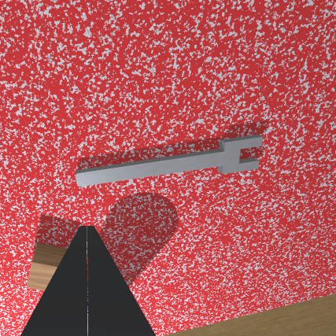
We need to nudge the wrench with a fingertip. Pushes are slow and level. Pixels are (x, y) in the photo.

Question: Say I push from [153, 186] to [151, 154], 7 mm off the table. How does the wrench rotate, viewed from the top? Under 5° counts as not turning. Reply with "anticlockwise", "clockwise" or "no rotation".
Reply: clockwise
